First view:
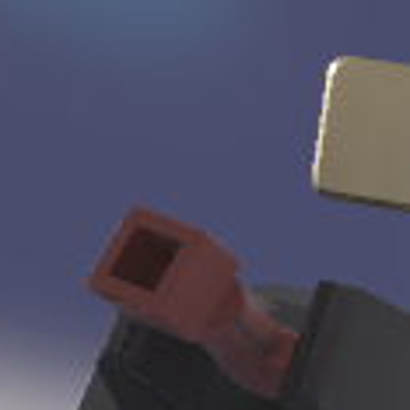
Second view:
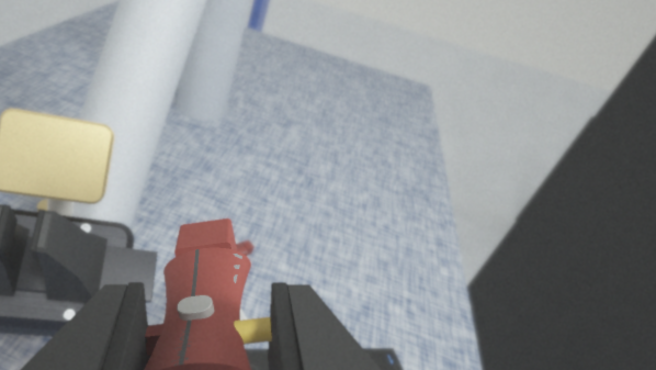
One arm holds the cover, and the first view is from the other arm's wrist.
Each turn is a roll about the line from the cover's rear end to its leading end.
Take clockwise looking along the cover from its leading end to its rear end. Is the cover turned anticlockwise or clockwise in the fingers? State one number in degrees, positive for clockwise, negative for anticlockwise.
10
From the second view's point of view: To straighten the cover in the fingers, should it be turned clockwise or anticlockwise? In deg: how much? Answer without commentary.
10° clockwise
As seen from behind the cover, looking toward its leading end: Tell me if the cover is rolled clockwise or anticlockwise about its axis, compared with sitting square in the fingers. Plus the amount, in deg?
10° anticlockwise
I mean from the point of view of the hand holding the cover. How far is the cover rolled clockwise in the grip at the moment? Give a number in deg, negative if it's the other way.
-10
